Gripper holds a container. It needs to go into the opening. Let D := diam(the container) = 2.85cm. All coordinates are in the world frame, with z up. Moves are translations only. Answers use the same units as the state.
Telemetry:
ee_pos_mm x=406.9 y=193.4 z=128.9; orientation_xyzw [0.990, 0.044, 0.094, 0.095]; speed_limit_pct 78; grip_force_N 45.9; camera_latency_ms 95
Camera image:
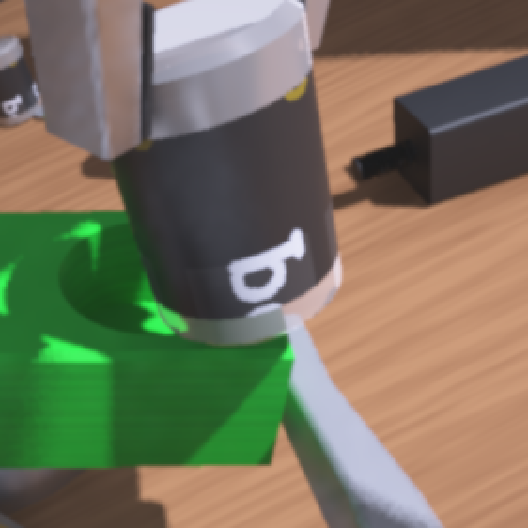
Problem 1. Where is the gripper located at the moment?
x=406.9 y=193.4 z=128.9
